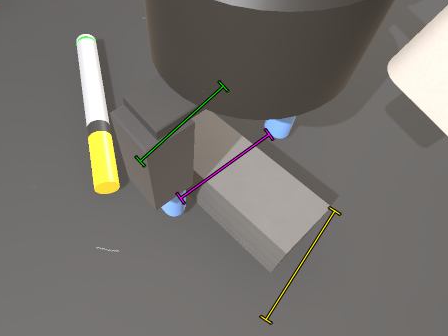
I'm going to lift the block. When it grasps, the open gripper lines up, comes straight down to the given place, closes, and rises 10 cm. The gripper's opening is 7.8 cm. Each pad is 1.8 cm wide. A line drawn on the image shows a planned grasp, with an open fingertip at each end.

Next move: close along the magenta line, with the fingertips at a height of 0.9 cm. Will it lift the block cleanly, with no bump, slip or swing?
Yes
